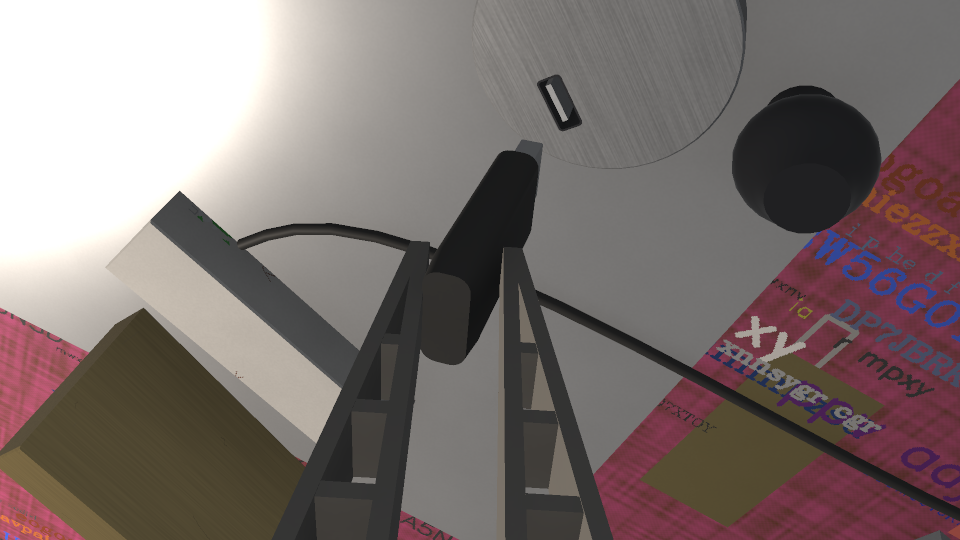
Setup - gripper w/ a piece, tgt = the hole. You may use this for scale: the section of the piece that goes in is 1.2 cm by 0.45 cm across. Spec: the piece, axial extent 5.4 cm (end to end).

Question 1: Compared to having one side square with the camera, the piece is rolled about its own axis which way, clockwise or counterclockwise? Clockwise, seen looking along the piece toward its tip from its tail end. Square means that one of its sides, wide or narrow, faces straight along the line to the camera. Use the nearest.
Counterclockwise

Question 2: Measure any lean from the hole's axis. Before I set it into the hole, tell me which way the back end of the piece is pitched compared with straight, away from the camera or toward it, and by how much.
Toward the camera by 3°

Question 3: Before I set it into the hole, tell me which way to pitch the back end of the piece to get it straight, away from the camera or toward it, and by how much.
Away from the camera by 3°

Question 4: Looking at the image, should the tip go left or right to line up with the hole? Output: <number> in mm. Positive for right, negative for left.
1

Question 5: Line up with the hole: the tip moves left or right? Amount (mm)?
Right, 1 mm

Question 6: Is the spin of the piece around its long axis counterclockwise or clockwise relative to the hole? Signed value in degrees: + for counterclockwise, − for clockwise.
-31

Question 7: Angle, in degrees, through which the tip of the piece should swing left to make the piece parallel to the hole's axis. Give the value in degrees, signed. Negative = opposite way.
3

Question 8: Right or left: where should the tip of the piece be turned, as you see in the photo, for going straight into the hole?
left

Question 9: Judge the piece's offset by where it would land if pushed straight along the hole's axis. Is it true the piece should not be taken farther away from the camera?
No
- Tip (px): [529, 167]
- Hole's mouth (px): [559, 103]
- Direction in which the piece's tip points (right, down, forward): [0.28, -0.52, 0.80]
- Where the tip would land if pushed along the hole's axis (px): [558, 100]
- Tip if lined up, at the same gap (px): [531, 171]
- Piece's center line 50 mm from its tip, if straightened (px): [461, 325]
